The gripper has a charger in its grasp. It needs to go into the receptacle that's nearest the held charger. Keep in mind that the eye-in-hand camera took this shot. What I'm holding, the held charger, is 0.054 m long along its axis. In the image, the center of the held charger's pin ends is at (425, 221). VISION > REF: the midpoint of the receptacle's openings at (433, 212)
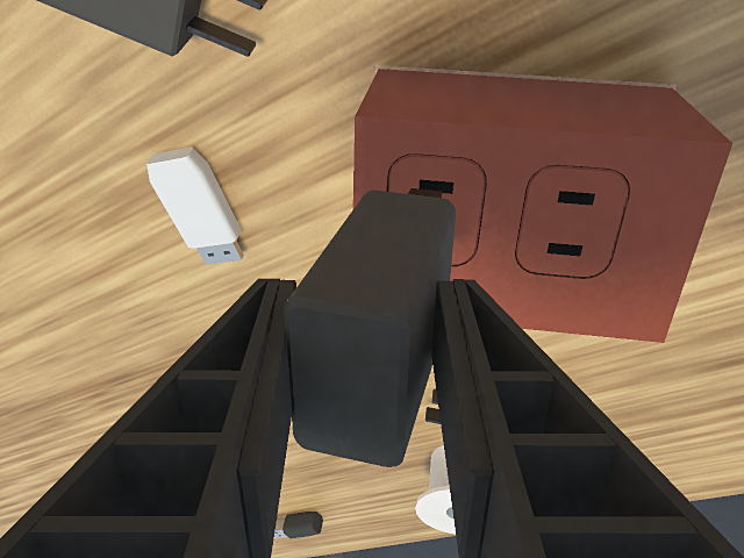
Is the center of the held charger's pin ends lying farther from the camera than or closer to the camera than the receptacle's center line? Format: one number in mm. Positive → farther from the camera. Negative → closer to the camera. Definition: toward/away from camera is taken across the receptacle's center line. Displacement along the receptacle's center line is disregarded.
-4.3

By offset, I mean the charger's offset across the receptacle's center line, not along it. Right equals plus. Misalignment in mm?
-1.6 mm

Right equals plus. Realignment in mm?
1.6 mm
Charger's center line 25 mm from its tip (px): (396, 282)
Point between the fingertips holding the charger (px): (366, 318)
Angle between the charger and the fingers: 16°
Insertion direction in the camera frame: [0.12, -0.51, 0.85]
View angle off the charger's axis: 27°
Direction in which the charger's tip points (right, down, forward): [0.27, -0.49, 0.83]
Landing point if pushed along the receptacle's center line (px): (428, 194)
